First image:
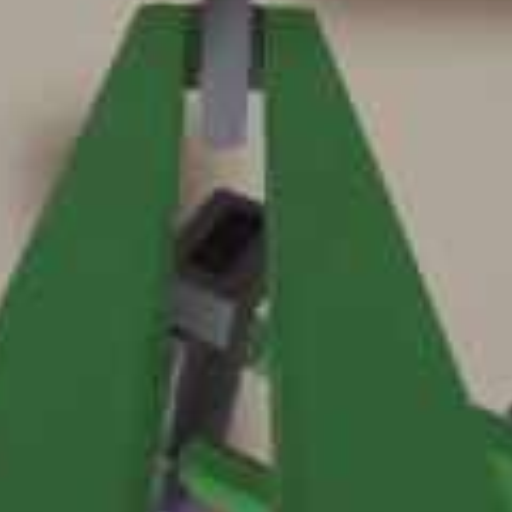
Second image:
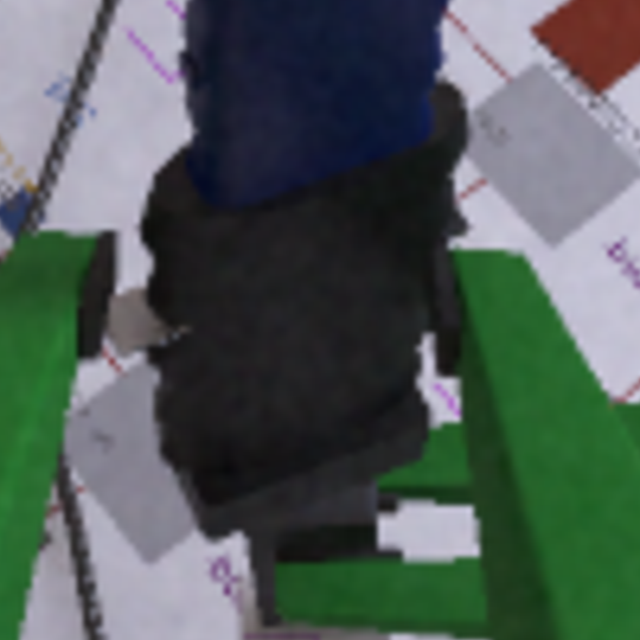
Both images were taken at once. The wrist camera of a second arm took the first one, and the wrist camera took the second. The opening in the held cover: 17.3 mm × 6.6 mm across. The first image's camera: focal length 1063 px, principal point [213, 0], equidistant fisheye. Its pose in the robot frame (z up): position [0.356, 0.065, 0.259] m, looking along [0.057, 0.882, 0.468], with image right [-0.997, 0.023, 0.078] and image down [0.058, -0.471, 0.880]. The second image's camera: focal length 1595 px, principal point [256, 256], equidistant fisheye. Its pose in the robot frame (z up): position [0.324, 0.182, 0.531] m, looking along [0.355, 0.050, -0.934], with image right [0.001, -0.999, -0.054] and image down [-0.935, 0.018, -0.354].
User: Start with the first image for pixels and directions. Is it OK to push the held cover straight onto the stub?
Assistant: Not yet. Tilt the held cover's rear end 7.0° right and 3.4° away from the camera, pivoting on its leading end. Twist it 24.2° clockwise, as seen from its rear end. Shift the held cover 1.1 mm left and 1.9 mm toward the camera. Then guide it straight on.
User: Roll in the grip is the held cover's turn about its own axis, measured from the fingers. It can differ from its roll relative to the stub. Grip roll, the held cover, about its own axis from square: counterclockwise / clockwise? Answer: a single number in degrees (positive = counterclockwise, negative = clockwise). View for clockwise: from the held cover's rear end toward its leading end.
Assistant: 26.0
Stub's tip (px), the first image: [223, 116]
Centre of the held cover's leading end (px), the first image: [227, 240]
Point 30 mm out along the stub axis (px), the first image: [219, 277]
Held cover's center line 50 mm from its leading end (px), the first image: [186, 454]
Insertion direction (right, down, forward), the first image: [0.02, -0.89, -0.46]
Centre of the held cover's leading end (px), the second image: [290, 444]
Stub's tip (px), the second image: [310, 500]
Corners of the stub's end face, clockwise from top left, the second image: [251, 487], [368, 486], [369, 513], [251, 515]
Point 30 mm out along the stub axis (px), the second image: [306, 414]
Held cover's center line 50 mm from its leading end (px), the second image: [309, 165]
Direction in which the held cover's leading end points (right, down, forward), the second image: [-0.01, 0.55, 0.84]
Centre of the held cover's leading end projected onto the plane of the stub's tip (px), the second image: [295, 510]
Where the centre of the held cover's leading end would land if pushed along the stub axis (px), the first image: [232, 109]
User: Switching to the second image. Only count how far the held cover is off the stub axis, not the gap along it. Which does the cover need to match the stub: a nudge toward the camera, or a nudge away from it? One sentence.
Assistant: It needs a nudge away from the camera.
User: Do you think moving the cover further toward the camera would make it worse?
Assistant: Yes
